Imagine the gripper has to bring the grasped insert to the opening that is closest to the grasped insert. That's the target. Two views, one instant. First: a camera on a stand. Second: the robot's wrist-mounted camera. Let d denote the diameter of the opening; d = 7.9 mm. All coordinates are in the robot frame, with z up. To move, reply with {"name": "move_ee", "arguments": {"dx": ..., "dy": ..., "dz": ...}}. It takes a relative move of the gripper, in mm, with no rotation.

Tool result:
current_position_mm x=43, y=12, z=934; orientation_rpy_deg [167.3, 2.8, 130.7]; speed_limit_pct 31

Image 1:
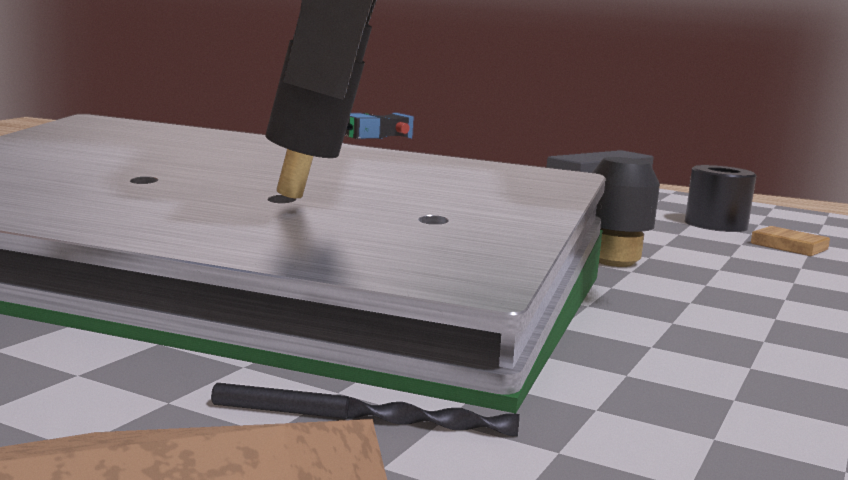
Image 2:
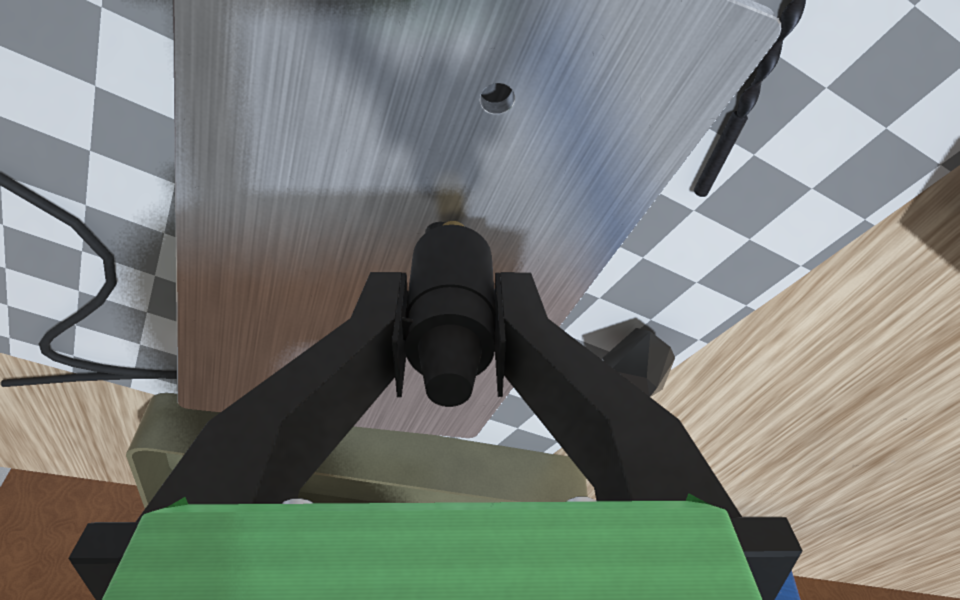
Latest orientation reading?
[167.3, 2.8, 130.7]
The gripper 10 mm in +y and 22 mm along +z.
{"name": "move_ee", "arguments": {"dx": 0, "dy": 10, "dz": 22}}
